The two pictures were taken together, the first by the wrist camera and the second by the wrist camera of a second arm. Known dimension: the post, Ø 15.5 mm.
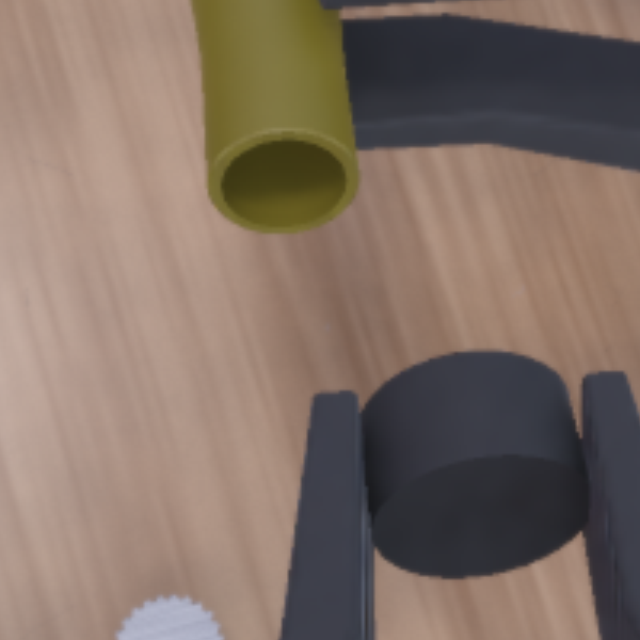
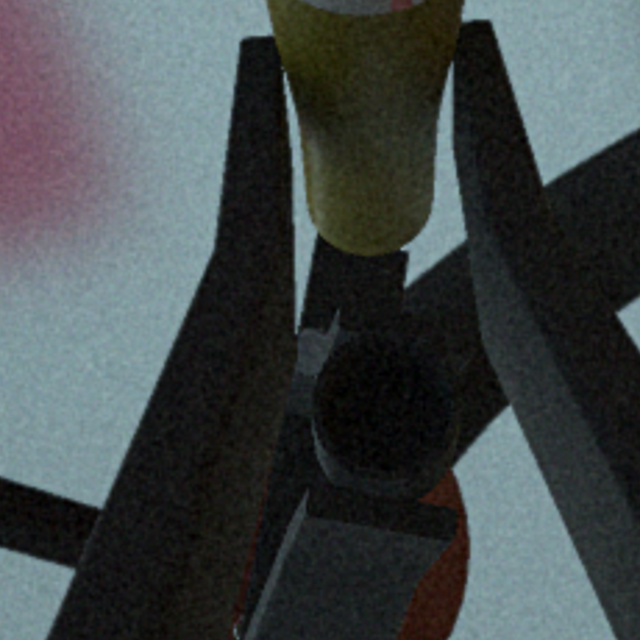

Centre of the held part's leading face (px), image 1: (464, 414)
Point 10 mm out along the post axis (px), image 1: (291, 257)
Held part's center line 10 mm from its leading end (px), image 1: (481, 506)

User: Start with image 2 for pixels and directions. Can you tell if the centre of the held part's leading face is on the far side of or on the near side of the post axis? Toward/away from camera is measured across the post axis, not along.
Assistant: Near side

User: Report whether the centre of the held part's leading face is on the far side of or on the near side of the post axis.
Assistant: Near side
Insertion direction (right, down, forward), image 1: [-0.17, -0.73, 0.66]
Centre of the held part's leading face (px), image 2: (386, 402)
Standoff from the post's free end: 28 mm
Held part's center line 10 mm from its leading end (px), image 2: (386, 428)
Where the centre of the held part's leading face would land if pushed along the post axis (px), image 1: (424, 195)
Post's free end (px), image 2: (370, 197)
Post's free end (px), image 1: (284, 184)
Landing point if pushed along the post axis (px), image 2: (385, 313)

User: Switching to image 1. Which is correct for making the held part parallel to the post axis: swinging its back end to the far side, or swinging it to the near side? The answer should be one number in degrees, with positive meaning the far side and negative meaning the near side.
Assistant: 0

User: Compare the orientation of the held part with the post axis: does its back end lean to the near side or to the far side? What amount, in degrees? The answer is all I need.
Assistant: 0 degrees
